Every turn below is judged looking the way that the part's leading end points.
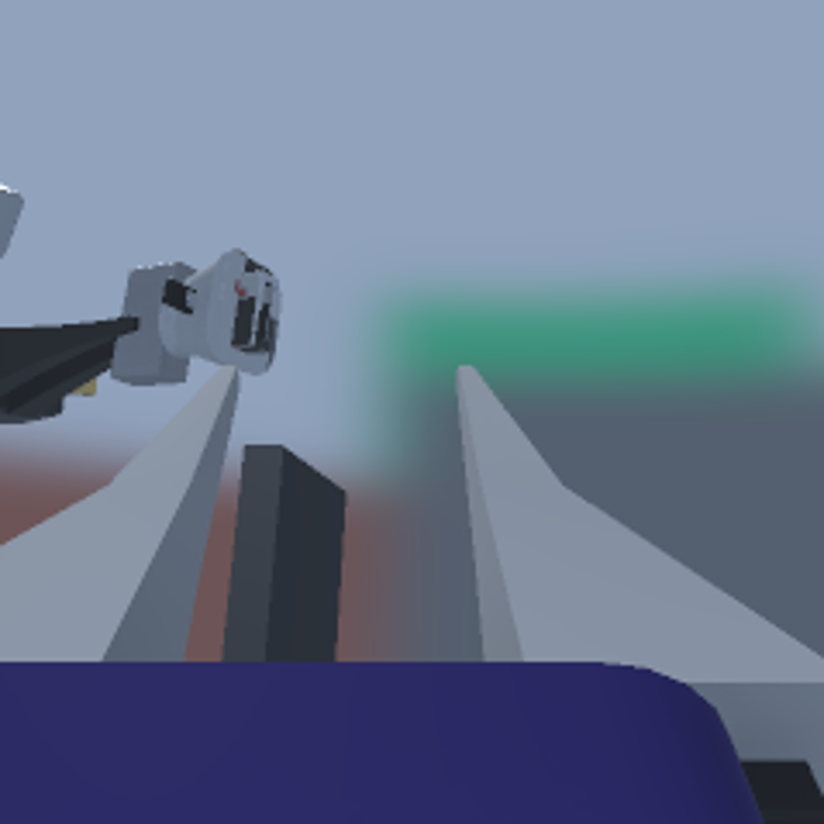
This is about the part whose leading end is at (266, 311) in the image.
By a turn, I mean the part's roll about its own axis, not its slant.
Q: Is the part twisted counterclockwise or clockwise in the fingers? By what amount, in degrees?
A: Counterclockwise, 10 deg
